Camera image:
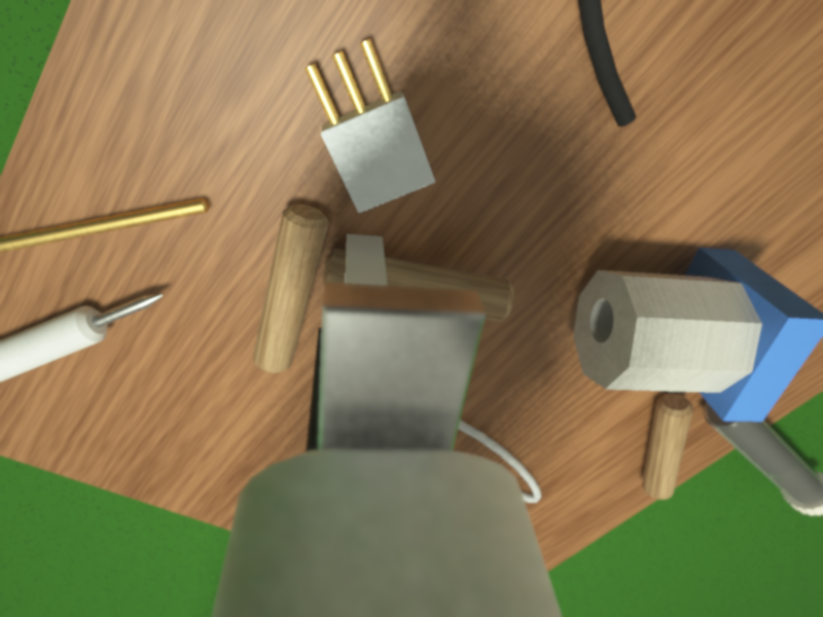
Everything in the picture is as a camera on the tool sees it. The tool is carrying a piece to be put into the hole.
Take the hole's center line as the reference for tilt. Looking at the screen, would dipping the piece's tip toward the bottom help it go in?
No

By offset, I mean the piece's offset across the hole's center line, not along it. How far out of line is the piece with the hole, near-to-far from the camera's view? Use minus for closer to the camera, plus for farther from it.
+3.7 mm

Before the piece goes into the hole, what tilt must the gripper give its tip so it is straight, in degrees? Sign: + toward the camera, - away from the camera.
-7°

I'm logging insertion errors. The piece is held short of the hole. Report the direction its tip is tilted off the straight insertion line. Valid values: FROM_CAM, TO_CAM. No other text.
TO_CAM

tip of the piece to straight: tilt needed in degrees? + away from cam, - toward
+7°

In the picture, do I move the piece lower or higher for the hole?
Move it lower in the picture.

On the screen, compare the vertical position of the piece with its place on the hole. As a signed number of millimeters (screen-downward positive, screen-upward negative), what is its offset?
-4.8 mm
